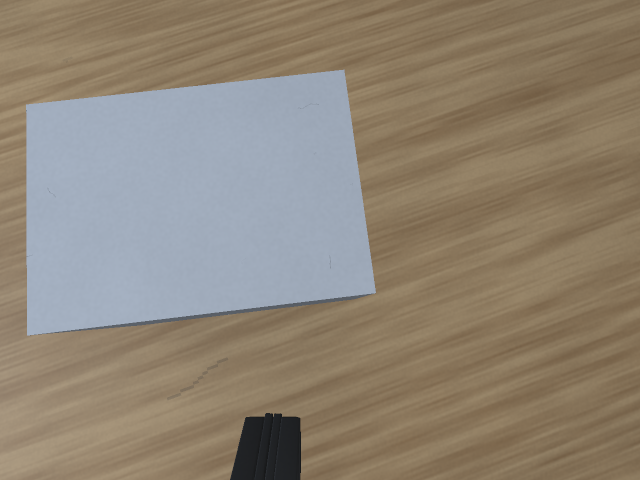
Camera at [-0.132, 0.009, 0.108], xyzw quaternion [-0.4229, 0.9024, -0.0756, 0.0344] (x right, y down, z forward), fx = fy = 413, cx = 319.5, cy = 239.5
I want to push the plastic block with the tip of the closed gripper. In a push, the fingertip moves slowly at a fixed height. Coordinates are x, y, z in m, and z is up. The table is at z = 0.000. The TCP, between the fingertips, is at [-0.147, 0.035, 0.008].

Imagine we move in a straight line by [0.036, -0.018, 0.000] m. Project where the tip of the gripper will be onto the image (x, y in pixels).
[238, 264]

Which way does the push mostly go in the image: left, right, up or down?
up

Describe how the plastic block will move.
It slides along with almost no turn.
